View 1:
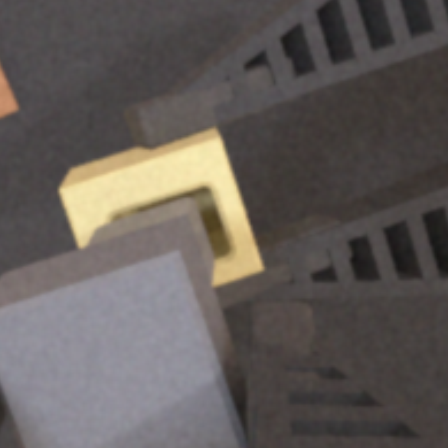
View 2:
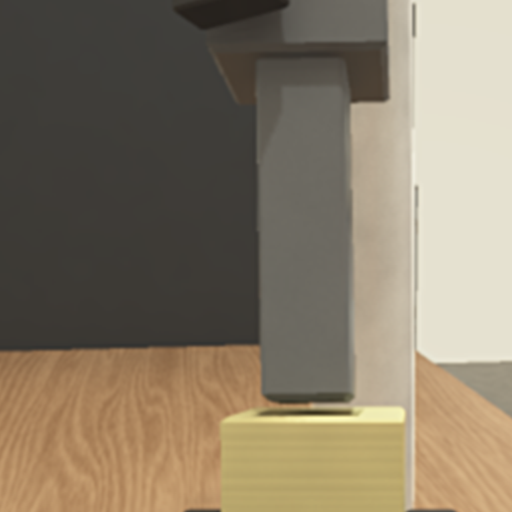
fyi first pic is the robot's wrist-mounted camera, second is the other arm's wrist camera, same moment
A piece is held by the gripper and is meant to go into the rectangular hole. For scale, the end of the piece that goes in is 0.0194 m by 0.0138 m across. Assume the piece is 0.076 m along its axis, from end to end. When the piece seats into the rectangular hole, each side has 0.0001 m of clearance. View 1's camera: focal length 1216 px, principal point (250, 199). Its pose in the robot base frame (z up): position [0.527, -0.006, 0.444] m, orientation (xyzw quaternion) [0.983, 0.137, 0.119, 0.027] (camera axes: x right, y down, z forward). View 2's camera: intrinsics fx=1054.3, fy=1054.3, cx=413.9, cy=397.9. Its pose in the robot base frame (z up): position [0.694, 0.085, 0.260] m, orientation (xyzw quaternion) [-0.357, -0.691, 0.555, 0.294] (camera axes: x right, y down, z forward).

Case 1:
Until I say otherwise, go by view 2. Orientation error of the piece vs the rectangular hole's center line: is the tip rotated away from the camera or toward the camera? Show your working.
Tip at (310, 402)
50 mm back along its center line: (305, 95)
If it were straight, that would be at (309, 88)
The difference has a component of 6.0 px away from the camera
At about 1.53 px/mm, that's 6.0 / 1.53 = 3.9 mm
Its back end leans asin(3.9 / 50) = 4° that way, so its tip points toward the camera
Answer: Toward
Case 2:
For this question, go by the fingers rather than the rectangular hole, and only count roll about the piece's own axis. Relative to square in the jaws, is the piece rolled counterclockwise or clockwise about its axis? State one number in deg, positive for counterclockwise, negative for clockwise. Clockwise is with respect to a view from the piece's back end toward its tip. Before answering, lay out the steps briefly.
Across its tip, its midline runs from (274, 402) to (346, 401)
Square in the fingers, that would run from (278, 403) to (344, 401)
So it's rolled about 20° counterclockwise
Answer: +20
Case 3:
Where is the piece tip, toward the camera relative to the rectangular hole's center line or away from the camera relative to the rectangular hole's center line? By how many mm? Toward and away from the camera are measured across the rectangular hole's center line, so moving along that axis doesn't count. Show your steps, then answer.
Tip at (310, 402), rectangular hole at (311, 412)
Gap along the axis ≈ 1.5 mm
Pushed straight in, it lands at (310, 411)
Its miss has a component of 1.1 px away from the camera
Scale that way ≈ 0.34 px/mm
Offset = 1.1 / 0.34 = 3.2 mm
Answer: Away, 3.2 mm
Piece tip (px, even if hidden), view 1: (155, 245)
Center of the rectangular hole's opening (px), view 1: (171, 236)
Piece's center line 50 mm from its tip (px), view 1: (130, 325)
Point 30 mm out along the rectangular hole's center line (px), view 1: (172, 270)
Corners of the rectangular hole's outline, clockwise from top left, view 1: (108, 217), (209, 184), (233, 255), (132, 288)
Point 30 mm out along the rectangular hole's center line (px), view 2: (310, 222)
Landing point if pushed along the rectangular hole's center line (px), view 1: (155, 243)
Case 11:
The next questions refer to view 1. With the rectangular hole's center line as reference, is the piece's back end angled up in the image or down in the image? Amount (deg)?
Down, 2 degrees
